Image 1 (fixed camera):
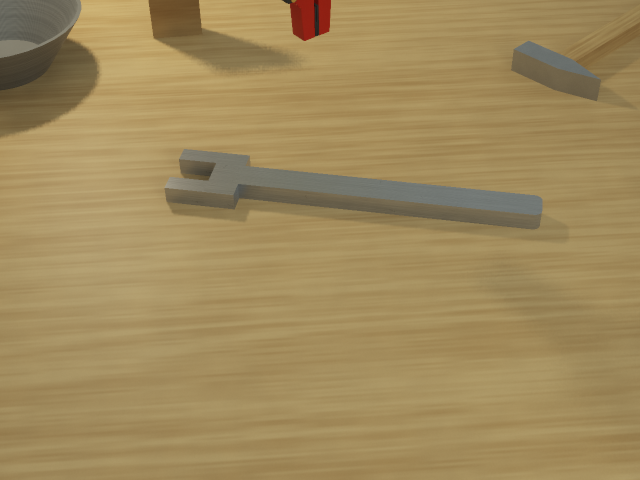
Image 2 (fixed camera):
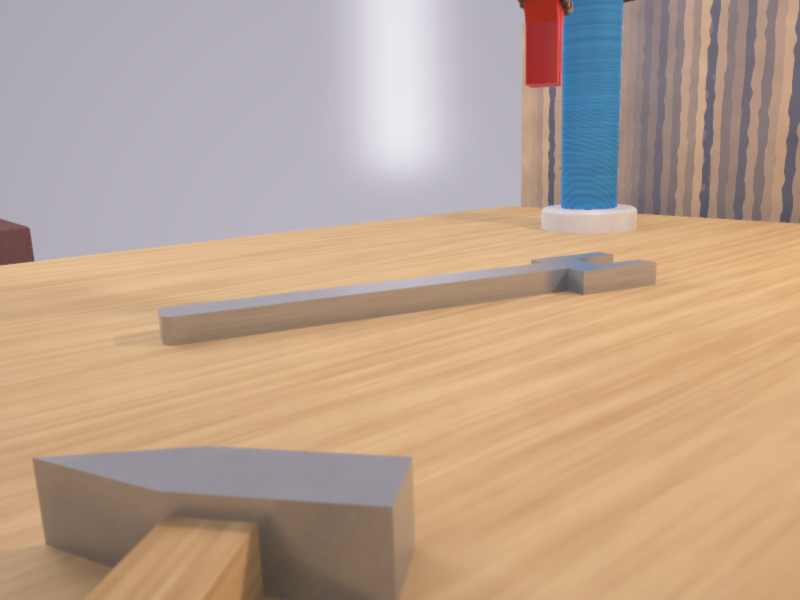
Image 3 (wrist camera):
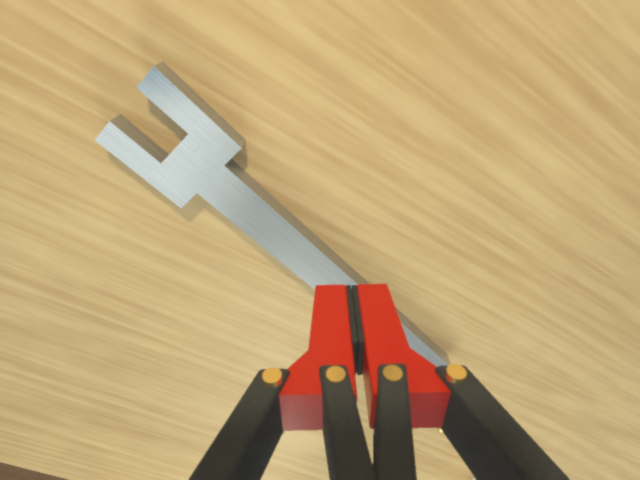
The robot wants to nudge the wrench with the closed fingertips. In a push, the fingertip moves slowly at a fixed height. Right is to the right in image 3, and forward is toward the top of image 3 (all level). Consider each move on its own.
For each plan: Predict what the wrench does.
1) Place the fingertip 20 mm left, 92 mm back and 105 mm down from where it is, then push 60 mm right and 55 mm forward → It slides, and turns counterclockwise by about 35° (seen from above).
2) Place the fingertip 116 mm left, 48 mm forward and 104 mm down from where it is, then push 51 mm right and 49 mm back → It slides along with almost no turn.
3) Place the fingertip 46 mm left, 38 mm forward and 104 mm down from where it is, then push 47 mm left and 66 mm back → It slides, and turns counterclockwise by about 25° (seen from above).
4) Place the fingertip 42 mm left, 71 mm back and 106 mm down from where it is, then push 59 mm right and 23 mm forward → It slides, and turns counterclockwise by about 15° (seen from above).
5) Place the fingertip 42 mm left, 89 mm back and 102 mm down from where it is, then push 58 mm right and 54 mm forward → It slides, and turns counterclockwise by about 25° (seen from above).
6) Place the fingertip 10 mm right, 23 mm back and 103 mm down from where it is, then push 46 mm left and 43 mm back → It slides, and turns counterclockwise by about 15° (seen from above).
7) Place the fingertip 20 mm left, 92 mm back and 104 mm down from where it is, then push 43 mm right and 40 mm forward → It slides, and turns counterclockwise by about 25° (seen from above).
